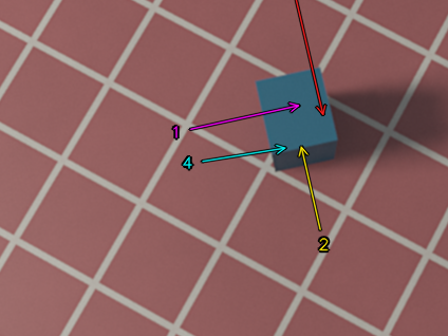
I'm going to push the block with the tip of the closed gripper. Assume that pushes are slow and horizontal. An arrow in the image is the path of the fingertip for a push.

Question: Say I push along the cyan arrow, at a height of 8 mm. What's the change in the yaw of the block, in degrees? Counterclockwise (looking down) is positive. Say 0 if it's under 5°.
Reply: 27

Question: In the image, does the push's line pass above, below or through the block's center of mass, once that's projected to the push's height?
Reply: Below it
